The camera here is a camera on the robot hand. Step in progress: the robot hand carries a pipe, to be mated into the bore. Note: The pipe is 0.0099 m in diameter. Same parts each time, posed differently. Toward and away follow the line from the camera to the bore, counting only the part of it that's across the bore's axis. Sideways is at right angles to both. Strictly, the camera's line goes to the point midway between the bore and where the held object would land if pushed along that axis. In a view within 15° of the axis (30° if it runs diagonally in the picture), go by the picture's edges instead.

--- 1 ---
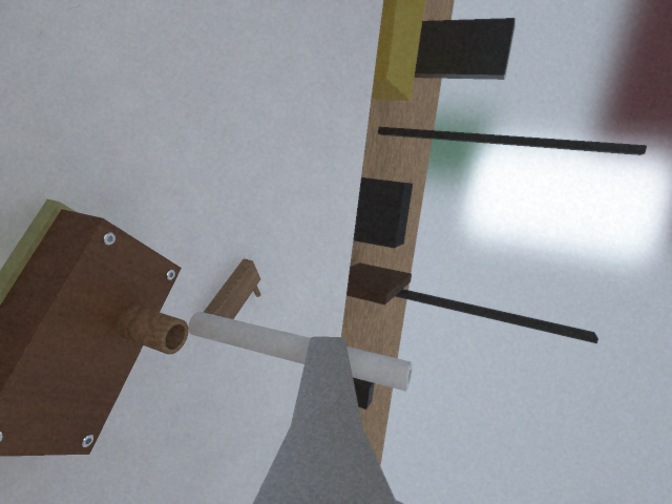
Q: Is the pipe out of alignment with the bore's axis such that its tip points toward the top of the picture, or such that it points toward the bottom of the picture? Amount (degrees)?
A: Down, 3 degrees

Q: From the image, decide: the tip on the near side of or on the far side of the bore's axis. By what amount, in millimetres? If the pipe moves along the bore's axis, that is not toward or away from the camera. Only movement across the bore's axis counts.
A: Far side, 8 mm

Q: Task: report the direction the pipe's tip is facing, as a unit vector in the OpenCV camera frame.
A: [-0.93, -0.14, 0.34]

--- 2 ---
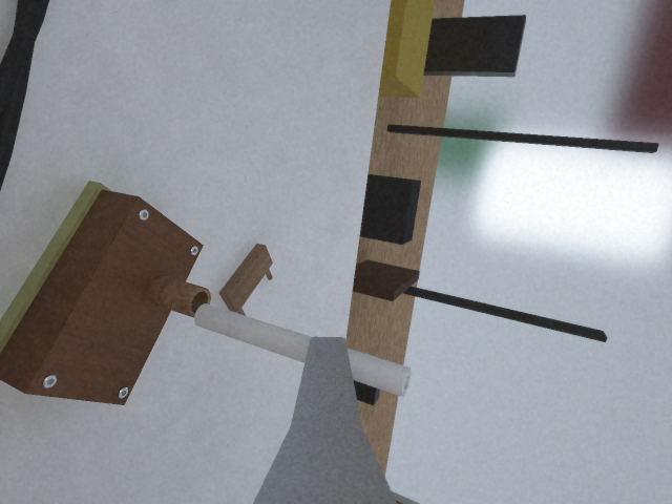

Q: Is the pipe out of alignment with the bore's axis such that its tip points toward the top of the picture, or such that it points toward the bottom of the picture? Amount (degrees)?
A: 0 degrees

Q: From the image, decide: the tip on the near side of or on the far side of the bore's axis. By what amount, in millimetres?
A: Near side, 5 mm

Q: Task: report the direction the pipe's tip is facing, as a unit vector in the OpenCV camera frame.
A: [-0.90, -0.19, 0.39]

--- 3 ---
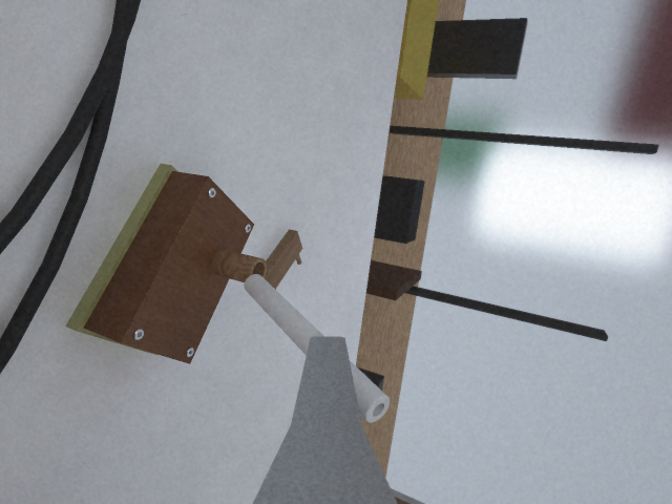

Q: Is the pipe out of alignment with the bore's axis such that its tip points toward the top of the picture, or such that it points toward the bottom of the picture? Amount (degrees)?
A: Up, 18 degrees

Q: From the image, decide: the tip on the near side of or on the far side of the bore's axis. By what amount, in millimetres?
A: Near side, 10 mm

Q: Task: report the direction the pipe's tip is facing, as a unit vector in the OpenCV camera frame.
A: [-0.58, -0.39, 0.72]

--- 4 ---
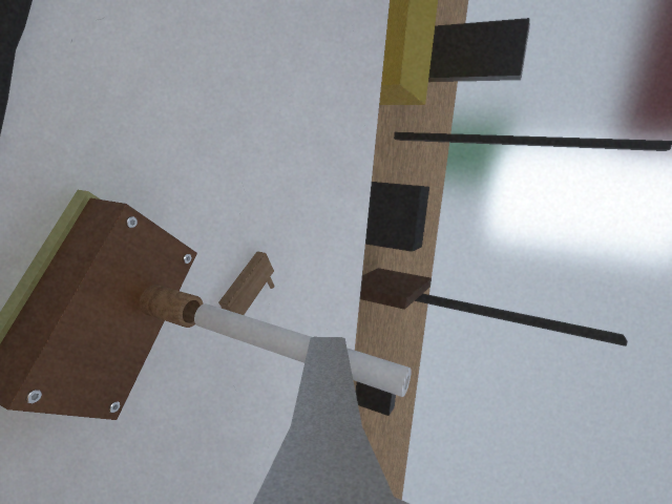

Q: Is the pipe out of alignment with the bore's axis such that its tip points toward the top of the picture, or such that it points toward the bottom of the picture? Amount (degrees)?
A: Up, 1 degree

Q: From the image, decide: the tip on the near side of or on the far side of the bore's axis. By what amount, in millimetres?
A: 0 mm

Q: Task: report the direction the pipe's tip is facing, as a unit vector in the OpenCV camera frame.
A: [-0.90, -0.19, 0.39]
